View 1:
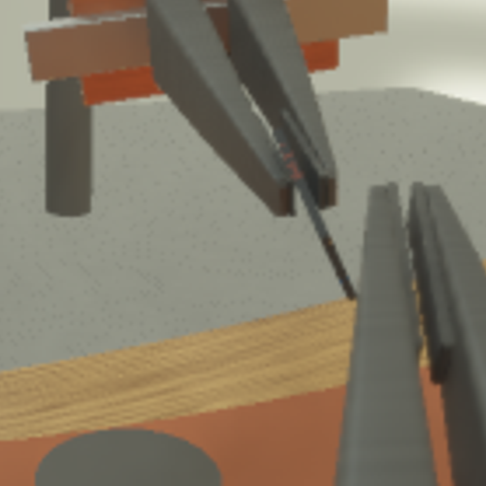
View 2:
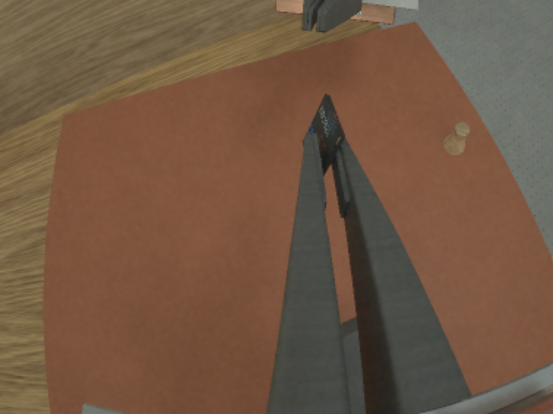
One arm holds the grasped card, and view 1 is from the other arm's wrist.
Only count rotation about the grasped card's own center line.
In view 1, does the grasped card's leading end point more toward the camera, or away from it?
toward

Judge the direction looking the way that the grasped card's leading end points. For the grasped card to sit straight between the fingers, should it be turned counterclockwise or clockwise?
counterclockwise

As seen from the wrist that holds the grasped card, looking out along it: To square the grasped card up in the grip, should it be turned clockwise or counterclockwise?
counterclockwise
